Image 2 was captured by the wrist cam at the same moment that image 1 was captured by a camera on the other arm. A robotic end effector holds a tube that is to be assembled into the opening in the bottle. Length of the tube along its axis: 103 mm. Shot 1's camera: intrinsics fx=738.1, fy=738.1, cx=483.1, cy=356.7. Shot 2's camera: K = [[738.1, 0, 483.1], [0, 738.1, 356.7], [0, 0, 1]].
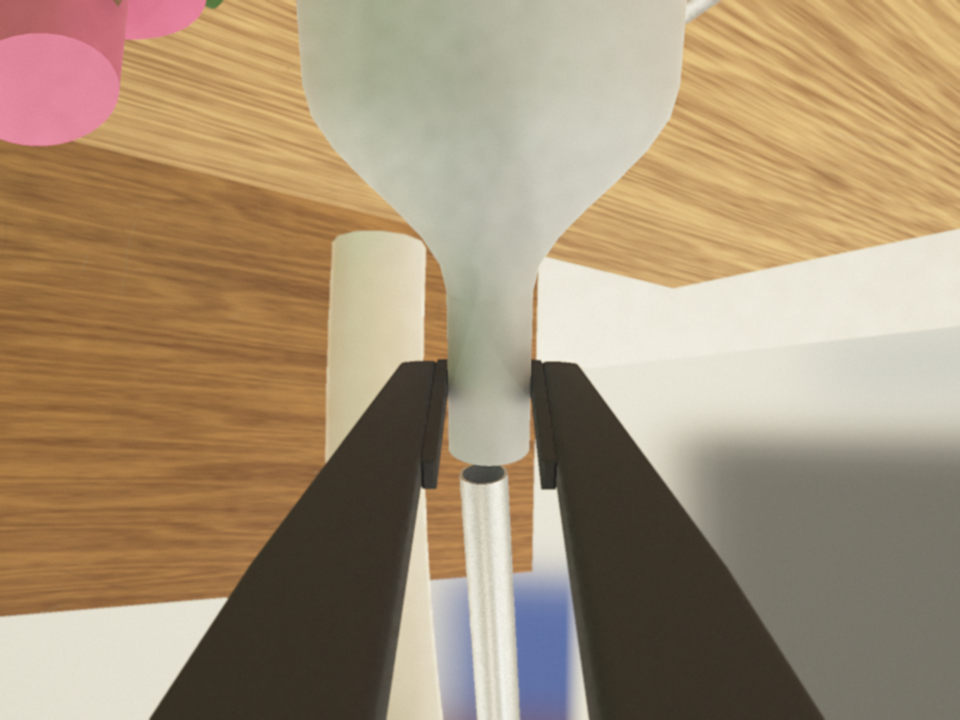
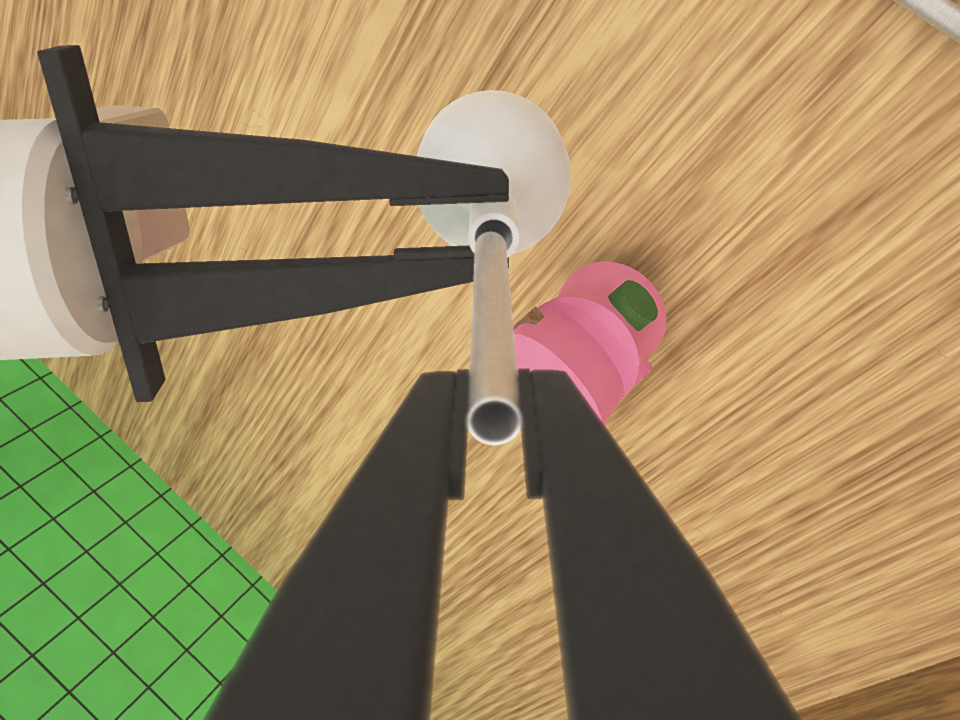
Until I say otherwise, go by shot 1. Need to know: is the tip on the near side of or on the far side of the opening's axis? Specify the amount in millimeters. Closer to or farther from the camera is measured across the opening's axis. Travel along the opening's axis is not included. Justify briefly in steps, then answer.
Shot 1: tip at (483, 473), opening at (488, 447)
Shot 2: tip at (490, 246), opening at (493, 237)
Let g be the gap along the axis, d the offset away from shot 1's camera, and s the offset to the right in shot 1
s ≈ -1.0 mm
In shot 1 it looks 5.0 mm out along the axis: 0.9 g - 0.44 d = 5.0
In shot 2 it looks -1.0 mm across the axis (right is positive): 1.0 d + 0.02 s = -1.0
Solving: g = 5.1 mm, d = -1.0 mm
So: 1.0 mm to the near side
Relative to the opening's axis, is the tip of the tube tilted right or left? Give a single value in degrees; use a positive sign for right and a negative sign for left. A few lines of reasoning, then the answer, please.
Tip at (483, 473)
50 mm back along its center line: (496, 679)
If it were straight, that would be at (483, 679)
The difference has a component of 13.1 px right
At about 4.63 px/mm, that's 13.1 / 4.63 = 2.8 mm
Its back end leans asin(2.8 / 50) = 3° that way, so its tip points left
So: -3
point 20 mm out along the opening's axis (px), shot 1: (488, 536)
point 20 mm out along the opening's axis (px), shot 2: (494, 261)
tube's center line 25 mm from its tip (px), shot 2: (491, 273)
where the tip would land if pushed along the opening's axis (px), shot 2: (490, 241)
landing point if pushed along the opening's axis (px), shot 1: (483, 449)
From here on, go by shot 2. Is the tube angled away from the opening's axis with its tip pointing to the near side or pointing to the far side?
far side
